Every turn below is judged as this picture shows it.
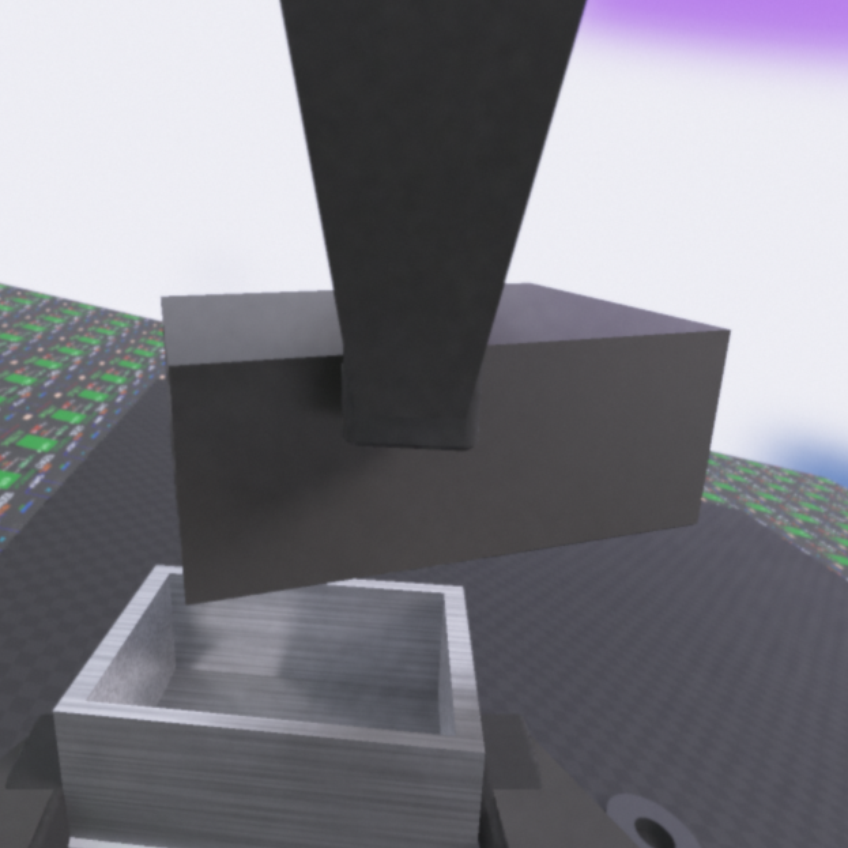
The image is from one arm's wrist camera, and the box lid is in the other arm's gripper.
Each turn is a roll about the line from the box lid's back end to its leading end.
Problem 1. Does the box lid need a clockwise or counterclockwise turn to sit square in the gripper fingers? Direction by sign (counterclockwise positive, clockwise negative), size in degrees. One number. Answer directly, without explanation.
-22
